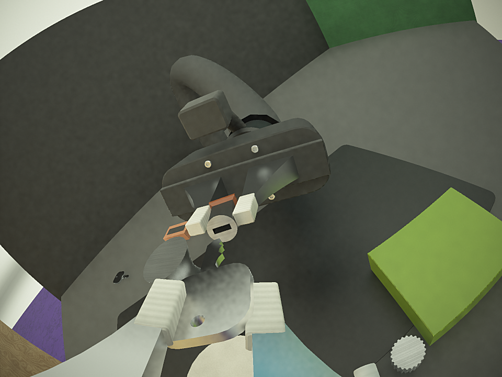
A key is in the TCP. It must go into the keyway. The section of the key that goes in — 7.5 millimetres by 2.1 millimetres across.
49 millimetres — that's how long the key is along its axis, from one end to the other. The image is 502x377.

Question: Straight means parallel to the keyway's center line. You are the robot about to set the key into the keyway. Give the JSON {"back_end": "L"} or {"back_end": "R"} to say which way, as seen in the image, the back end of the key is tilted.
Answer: {"back_end": "L"}
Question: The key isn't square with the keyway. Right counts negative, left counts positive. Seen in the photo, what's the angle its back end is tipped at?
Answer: 2°
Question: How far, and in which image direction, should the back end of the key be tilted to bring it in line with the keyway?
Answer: 2° to the right
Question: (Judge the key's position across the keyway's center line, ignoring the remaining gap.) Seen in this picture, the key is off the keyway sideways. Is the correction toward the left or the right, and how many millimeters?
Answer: Toward the right, 1.0 mm
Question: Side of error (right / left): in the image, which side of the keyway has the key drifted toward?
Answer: Left
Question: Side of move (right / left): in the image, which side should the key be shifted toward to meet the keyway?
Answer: Right
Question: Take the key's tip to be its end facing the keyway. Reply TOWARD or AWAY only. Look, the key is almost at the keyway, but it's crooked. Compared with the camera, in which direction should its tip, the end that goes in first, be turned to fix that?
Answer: TOWARD
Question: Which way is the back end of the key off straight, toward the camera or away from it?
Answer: Toward the camera, by 2°.
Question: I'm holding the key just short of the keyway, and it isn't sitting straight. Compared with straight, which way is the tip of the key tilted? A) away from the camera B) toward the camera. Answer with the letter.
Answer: A
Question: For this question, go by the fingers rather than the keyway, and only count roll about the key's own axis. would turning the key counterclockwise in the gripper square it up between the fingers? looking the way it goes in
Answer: no
